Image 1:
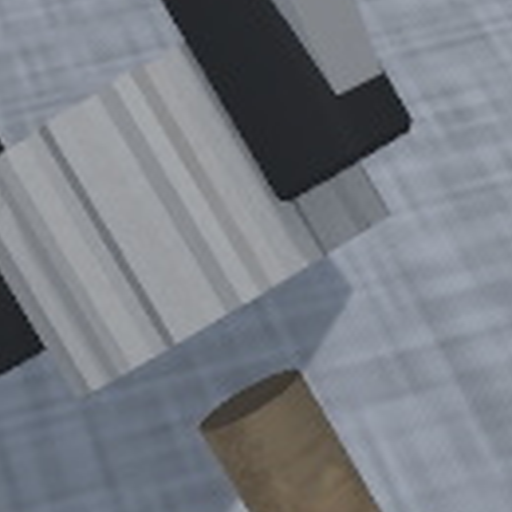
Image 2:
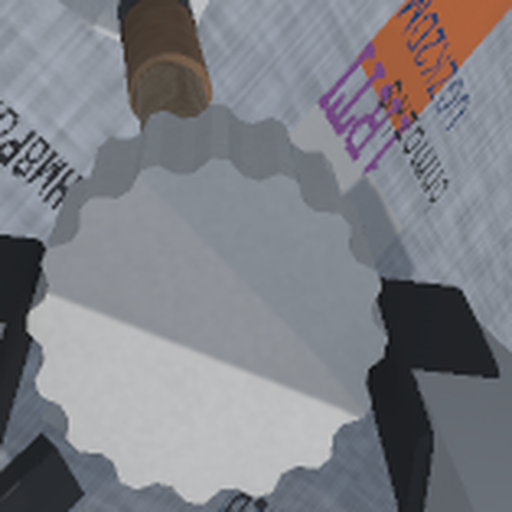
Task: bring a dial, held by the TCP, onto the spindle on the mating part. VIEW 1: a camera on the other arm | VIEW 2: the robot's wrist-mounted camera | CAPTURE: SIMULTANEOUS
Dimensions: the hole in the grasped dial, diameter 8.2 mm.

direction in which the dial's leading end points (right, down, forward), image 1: [0.51, 0.86, 0.01]
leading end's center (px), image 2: (208, 257)
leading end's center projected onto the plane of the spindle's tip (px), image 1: (273, 372)
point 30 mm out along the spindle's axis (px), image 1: (21, 11)
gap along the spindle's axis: 0.0054 m
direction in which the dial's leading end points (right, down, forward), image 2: [0.01, -0.14, 0.99]
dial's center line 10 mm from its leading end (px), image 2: (207, 302)

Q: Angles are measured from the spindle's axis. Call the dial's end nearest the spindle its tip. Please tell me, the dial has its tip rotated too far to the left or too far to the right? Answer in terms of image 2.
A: Too far to the right.

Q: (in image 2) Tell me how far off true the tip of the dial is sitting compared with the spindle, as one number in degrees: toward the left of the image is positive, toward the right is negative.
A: -4.1°
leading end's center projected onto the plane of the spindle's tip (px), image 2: (202, 228)

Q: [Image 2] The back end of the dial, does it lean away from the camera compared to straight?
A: No

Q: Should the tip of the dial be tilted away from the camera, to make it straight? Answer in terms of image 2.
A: No
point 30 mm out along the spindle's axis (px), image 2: (247, 485)

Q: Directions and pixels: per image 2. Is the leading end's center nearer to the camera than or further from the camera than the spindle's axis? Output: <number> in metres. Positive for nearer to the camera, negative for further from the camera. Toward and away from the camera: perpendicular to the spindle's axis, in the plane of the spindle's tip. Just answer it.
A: 0.0044

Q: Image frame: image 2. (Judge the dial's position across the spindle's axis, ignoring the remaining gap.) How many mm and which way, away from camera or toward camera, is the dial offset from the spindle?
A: 4.4 mm toward the camera.
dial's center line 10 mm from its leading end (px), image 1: (160, 182)
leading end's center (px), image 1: (234, 306)
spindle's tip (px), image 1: (249, 400)
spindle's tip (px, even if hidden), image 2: (206, 276)

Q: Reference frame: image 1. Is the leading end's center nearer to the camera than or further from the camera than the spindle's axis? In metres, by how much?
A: 0.0038 m further
